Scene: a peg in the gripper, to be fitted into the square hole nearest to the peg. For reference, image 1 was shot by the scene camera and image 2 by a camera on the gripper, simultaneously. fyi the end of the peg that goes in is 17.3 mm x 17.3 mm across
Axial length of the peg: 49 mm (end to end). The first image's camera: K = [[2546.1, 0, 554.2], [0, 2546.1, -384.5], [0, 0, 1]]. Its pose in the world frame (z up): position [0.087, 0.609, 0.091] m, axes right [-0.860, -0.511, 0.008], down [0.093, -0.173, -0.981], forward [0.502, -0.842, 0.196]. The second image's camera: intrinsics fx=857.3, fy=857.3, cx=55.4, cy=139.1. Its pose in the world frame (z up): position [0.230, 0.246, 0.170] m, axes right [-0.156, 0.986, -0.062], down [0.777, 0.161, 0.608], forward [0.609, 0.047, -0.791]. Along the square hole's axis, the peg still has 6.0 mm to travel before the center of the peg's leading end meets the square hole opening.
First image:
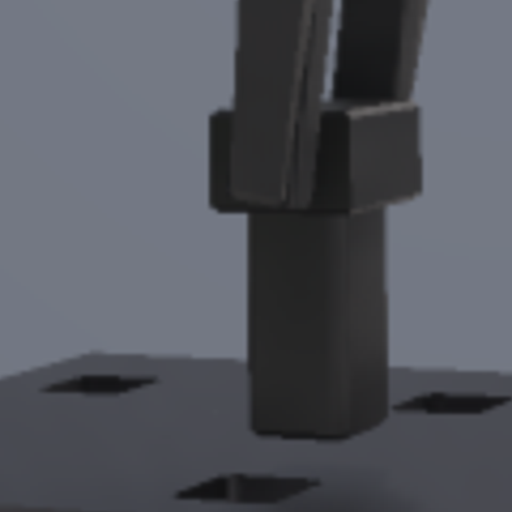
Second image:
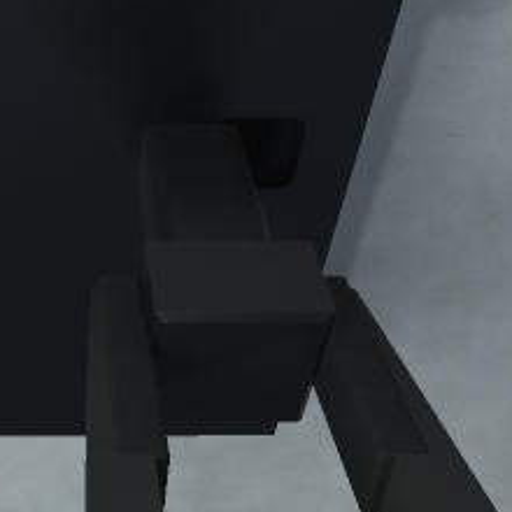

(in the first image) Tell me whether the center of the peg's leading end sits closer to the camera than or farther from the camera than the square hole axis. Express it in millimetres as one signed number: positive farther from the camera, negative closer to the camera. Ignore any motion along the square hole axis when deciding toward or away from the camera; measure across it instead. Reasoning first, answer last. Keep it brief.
The first image: tip at (319, 430), square hole at (247, 488)
The second image: tip at (186, 156), square hole at (255, 154)
Let g be the gap along the axis, d the offset away from the first image's camera, and s the offset to the right in the first image
s ≈ 10.8 mm
In the first image it looks 8.0 mm out along the axis: 0.98 g + 0.2 d = 8.0
In the second image it looks -12.0 mm across the axis (right is positive): -0.99 d - 0.11 s = -12.0
Solving: g = 5.9 mm, d = 10.9 mm
=> 10.9
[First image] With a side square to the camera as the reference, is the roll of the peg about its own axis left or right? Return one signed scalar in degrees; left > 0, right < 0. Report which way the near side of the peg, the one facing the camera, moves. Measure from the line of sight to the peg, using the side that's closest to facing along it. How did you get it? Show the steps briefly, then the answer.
Across its tip, its midline runs from (276, 427) to (363, 432)
Square to the camera, that would run from (270, 432) to (368, 428)
So it's rolled about 28° left
=> 28
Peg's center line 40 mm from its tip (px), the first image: (316, 163)
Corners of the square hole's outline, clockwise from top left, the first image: (164, 497), (225, 473), (328, 480), (271, 505)
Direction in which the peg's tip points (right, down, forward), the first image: [0.02, 0.99, -0.13]
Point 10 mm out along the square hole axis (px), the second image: (265, 188)
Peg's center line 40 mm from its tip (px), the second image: (223, 325)
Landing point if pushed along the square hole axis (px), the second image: (181, 136)
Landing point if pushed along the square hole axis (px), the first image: (320, 470)
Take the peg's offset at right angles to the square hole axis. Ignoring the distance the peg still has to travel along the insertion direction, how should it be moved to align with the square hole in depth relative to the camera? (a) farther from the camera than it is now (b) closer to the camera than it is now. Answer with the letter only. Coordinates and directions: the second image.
a
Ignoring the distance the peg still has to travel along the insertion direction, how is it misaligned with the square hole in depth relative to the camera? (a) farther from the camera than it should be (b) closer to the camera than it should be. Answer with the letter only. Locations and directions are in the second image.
b
